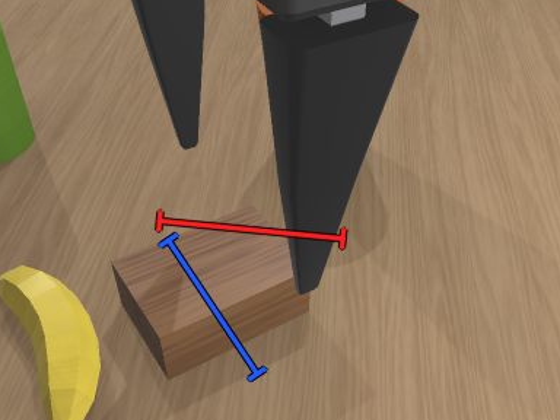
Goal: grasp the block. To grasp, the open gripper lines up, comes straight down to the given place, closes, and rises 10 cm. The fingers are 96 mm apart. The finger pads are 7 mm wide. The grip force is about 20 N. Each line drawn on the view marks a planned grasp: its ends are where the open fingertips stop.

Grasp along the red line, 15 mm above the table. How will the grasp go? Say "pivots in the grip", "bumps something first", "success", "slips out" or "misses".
slips out
